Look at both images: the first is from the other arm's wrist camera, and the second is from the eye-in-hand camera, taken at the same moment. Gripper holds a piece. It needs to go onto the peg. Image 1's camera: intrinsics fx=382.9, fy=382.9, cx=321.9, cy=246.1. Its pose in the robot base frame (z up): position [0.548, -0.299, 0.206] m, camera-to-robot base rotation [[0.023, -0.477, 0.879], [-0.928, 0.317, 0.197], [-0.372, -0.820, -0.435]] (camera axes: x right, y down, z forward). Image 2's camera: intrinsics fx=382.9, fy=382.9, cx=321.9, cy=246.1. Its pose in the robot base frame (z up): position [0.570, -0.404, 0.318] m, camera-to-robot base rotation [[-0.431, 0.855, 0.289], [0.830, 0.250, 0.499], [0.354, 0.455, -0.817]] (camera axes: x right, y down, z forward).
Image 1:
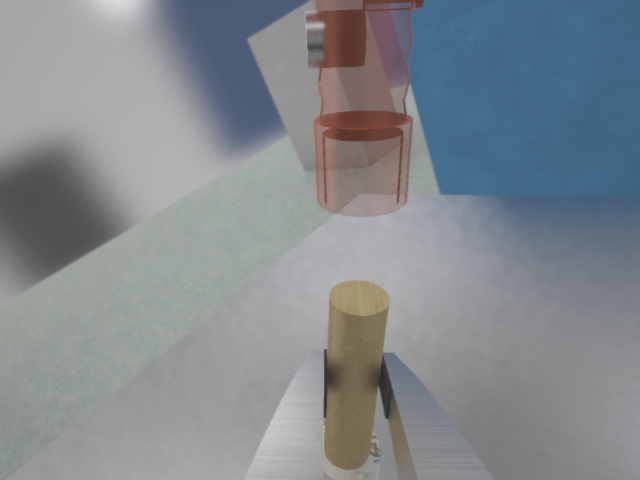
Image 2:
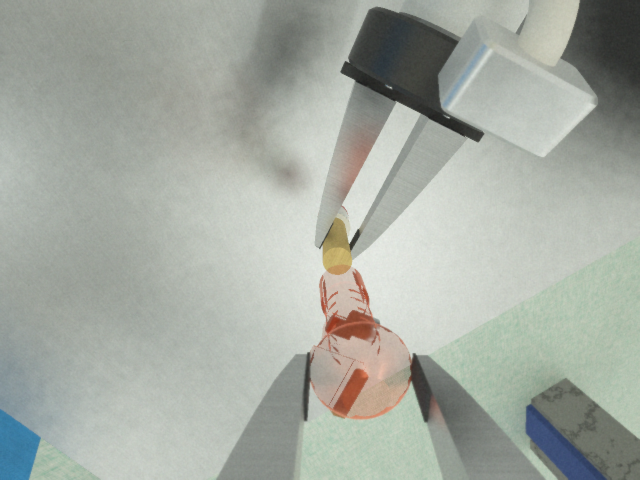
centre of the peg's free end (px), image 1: (359, 296)
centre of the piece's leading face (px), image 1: (361, 199)
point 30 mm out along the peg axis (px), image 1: (367, 199)
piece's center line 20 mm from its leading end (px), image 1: (362, 117)
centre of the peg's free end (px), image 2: (337, 261)
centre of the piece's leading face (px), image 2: (341, 284)
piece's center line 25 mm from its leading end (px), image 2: (346, 308)
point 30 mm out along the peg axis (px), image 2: (339, 282)
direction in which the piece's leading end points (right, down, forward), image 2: [-0.05, -0.34, 0.94]
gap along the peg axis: 29.8 mm
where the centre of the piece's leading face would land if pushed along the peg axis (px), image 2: (338, 263)
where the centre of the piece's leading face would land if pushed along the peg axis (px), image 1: (354, 294)
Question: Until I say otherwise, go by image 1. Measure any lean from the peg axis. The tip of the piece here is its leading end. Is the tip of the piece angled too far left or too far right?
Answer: Too far right
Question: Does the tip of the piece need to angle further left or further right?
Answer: Further left
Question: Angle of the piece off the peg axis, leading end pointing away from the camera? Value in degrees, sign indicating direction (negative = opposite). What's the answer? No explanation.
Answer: 1
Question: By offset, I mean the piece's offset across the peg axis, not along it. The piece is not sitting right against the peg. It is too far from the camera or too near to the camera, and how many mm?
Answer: Too far from the camera, by 0.8 mm.
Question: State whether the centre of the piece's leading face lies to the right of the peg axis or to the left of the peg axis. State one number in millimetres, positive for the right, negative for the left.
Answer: -1.5
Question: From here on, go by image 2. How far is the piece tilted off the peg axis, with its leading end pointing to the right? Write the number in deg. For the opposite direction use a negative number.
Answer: -3
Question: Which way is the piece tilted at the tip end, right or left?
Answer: Left
